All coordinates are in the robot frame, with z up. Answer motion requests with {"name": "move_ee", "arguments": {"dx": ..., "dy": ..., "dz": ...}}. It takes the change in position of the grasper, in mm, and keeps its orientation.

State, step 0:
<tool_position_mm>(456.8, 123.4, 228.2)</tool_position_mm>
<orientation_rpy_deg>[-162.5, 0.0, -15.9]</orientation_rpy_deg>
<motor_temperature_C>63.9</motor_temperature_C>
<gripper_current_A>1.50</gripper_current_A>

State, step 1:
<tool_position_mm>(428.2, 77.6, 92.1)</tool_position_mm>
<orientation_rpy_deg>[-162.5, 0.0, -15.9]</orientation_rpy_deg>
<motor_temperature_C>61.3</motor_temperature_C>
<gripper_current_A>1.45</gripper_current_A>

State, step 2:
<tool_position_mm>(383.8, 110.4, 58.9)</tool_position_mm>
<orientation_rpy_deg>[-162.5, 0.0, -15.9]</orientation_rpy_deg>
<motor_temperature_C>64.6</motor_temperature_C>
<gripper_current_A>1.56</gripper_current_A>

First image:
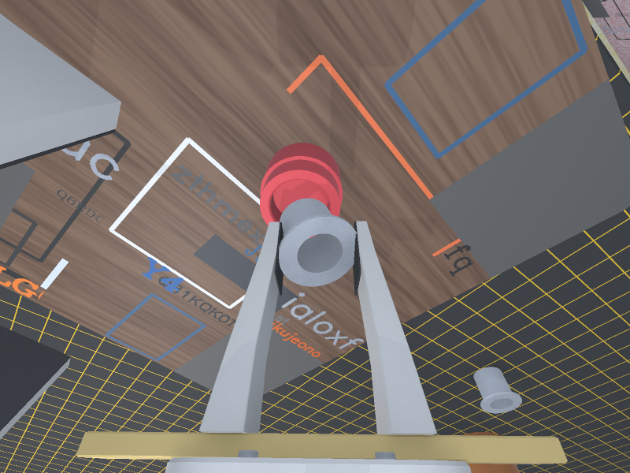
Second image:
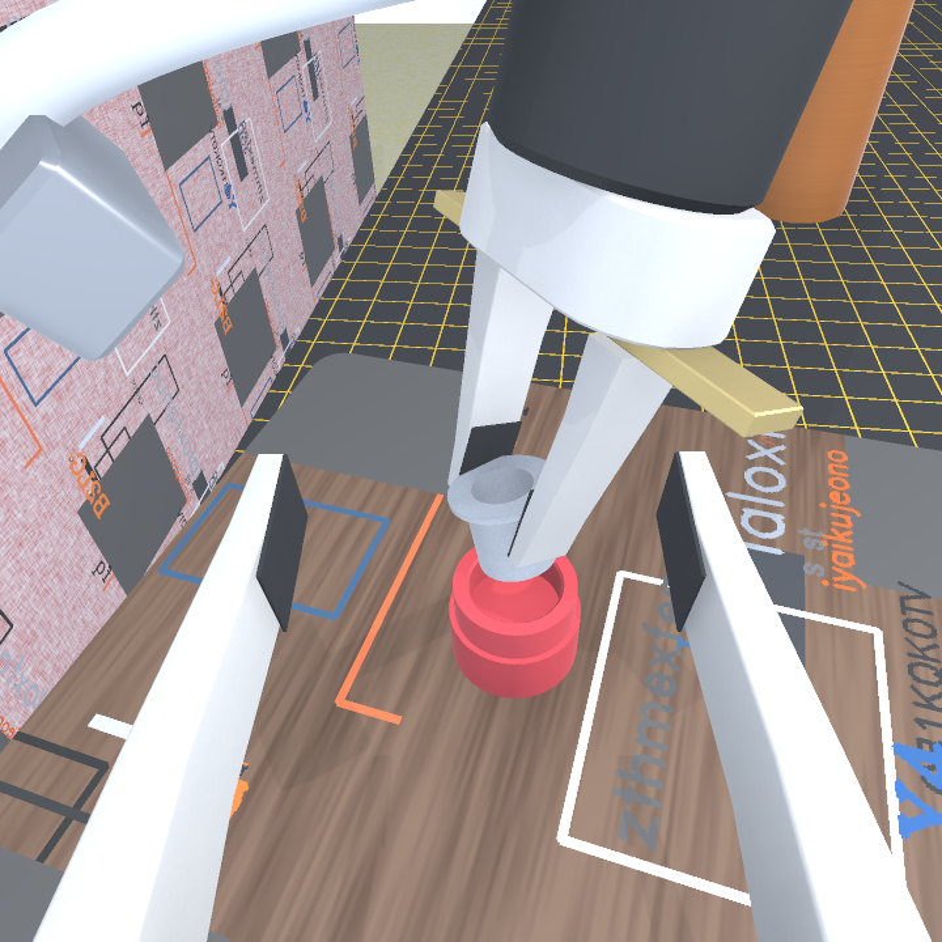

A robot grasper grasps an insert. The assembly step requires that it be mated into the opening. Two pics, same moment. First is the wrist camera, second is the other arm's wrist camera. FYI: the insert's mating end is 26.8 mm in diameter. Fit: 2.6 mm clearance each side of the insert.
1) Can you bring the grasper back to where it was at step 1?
{"name": "move_ee", "arguments": {"dx": 44.4, "dy": -32.8, "dz": 33.2}}
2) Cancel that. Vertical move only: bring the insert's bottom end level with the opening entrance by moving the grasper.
{"name": "move_ee", "arguments": {"dx": 0.0, "dy": 0.0, "dz": -9.2}}
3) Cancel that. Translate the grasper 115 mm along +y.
{"name": "move_ee", "arguments": {"dx": 0.0, "dy": 115.0, "dz": 0.0}}
